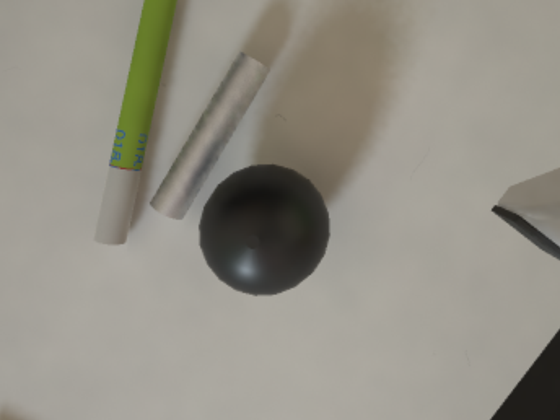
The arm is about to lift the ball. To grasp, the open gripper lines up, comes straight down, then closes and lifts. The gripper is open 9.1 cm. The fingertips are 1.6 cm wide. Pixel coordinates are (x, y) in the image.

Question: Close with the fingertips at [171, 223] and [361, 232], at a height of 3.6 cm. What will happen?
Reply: It's held firmly, and lifts cleanly.
